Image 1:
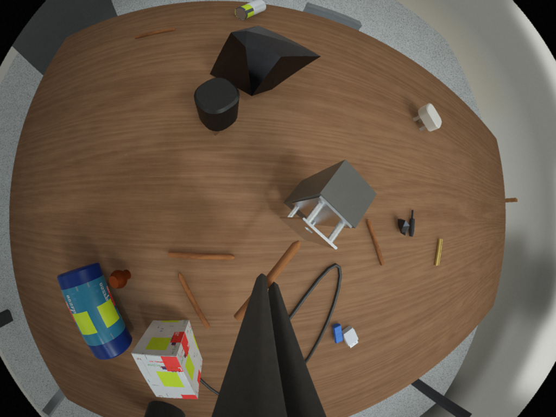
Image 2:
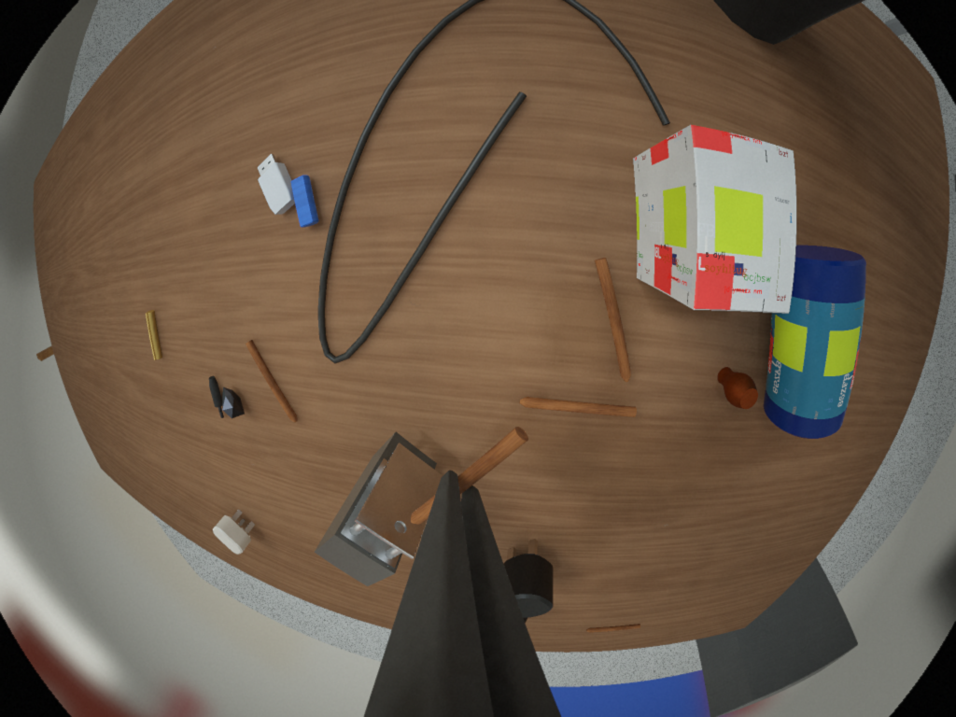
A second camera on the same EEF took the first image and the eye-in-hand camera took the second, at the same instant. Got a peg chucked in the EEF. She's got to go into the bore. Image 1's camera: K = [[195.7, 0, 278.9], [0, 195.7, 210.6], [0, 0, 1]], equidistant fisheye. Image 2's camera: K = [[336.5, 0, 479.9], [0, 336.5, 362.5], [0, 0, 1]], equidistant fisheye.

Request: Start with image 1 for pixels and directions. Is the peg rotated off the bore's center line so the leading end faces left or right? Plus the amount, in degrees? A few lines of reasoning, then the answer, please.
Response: Leading end at (299, 241)
50 mm back along its center line: (255, 296)
If it were straight, that would be at (254, 296)
The difference has a component of 1.0 px right
At about 1.43 px/mm, that's 1.0 / 1.43 = 0.7 mm
Its rear end leans asin(0.7 / 50) = 1° that way, so its leading end points left
Answer: 1° left
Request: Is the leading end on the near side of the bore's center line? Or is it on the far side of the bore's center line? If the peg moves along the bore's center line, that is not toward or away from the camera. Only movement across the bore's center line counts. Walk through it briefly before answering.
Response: Image 1: leading end at (299, 241), bore at (308, 230)
Image 2: leading end at (412, 521), bore at (400, 527)
Let g be the gap along the axis, d the offset away from image 1's camera, and s the offset to the right in image 1
s ≈ -0.5 mm
In image 1 it looks 10.1 mm out along the axis: 0.98 g + 0.19 d = 10.1
In image 2 it looks 1.0 mm across the axis (down is positive): -0.71 d - 0.7 s = 1.0
Solving: g = 10.5 mm, d = -0.9 mm
Answer: near side
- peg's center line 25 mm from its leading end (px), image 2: (443, 497)
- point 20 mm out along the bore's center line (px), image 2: (423, 511)
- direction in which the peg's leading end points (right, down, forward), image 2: [-0.64, 0.68, 0.37]
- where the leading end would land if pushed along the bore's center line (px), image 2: (401, 529)
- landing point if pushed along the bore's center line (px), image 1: (308, 229)
